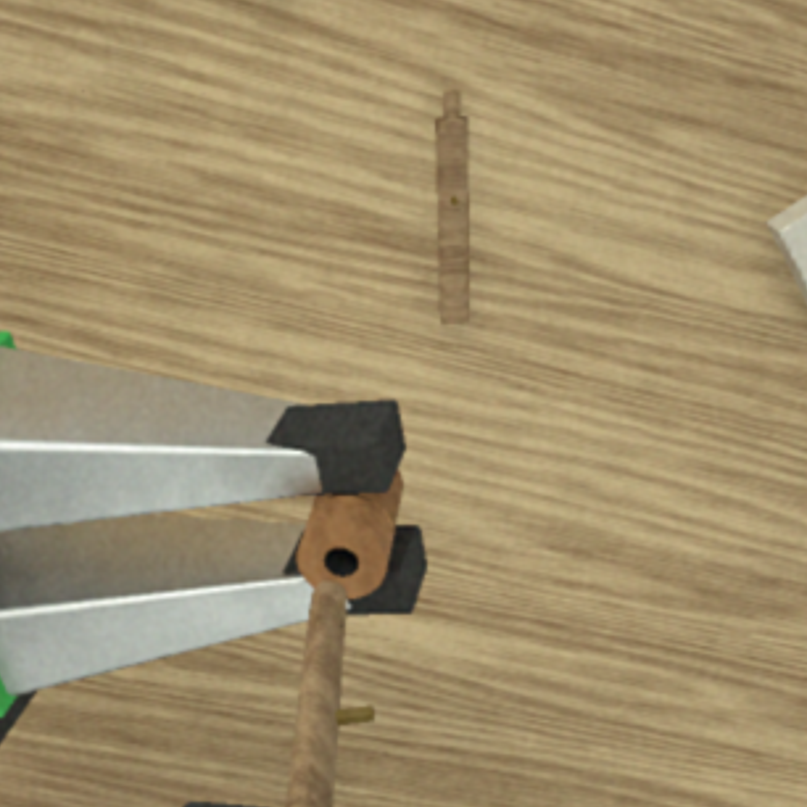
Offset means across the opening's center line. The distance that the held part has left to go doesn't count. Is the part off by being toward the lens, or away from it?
Toward the lens, 1.9 mm.
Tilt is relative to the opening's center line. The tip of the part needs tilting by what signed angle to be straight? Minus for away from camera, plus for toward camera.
+7°
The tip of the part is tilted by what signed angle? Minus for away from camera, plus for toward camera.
-7°
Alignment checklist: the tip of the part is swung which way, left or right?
left
